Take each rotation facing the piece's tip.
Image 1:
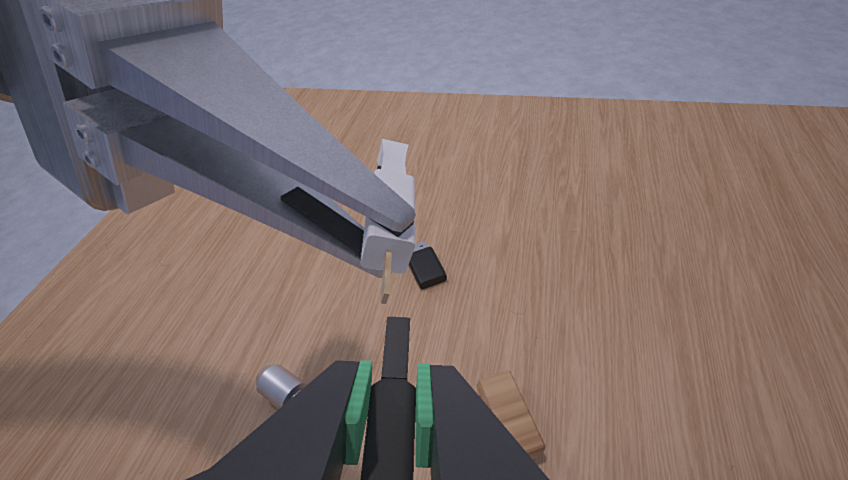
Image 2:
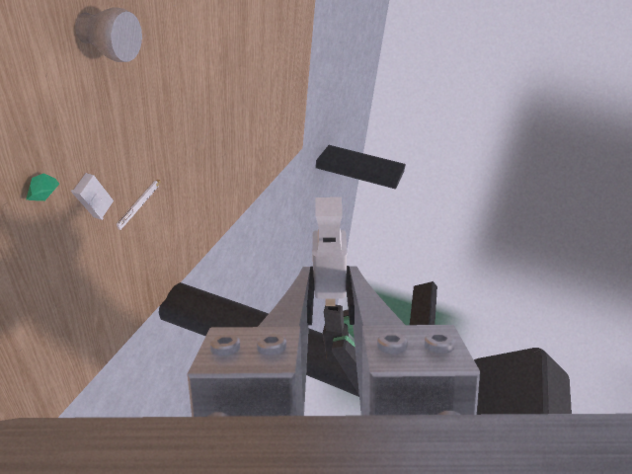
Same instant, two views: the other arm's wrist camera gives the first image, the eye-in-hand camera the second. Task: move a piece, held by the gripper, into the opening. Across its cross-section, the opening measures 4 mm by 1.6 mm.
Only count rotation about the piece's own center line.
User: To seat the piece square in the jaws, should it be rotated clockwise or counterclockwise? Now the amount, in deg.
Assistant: 0 degrees
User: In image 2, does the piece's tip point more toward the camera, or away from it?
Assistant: away
